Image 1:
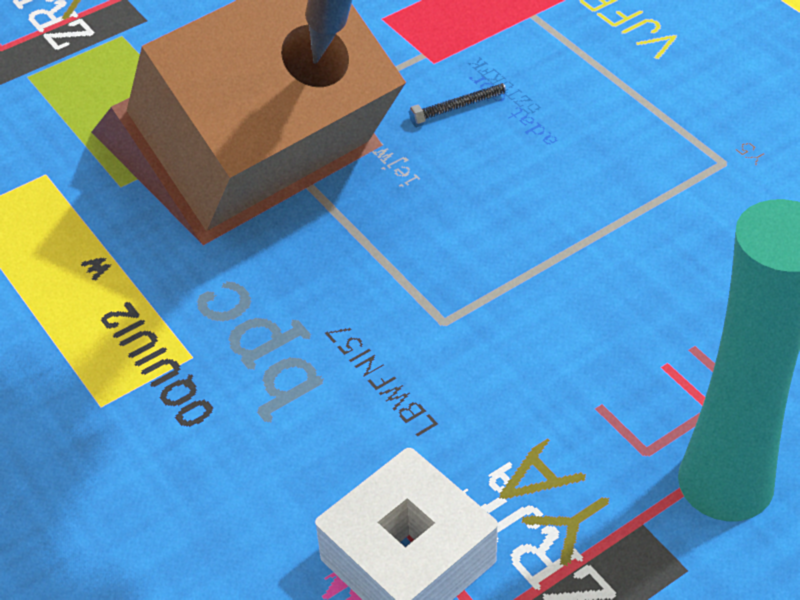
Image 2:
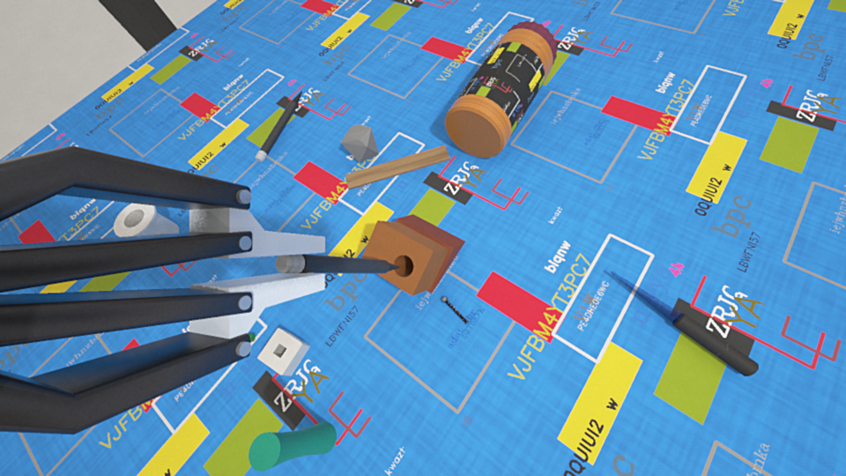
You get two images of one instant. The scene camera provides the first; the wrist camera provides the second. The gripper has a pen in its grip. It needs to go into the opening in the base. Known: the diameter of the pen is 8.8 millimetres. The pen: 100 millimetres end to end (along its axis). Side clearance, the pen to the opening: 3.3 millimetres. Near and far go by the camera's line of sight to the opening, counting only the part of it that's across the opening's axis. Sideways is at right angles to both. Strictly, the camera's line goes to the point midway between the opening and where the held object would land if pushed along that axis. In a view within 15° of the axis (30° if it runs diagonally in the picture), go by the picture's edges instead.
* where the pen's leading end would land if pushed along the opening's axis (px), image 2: (400, 267)
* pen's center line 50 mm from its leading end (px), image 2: (354, 265)
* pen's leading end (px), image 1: (315, 61)
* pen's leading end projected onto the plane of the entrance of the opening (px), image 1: (313, 64)
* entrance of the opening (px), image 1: (315, 55)
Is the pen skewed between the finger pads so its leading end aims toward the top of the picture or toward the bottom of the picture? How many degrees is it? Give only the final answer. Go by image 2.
down, 6°
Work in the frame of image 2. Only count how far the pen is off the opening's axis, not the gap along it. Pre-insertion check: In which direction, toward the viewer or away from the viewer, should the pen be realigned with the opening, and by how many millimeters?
Toward the viewer, 2.3 mm
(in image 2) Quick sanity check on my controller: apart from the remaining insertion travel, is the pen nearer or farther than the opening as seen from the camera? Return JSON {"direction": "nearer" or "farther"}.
{"direction": "farther"}
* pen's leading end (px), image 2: (399, 267)
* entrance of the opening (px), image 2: (403, 266)
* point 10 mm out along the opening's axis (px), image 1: (325, 34)
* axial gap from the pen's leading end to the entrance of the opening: 1.4 mm
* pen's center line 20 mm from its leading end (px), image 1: (326, 16)
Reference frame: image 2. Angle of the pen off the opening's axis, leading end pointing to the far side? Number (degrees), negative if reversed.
-2
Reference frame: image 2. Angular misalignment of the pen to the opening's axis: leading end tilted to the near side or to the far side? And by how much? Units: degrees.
near side, 2°
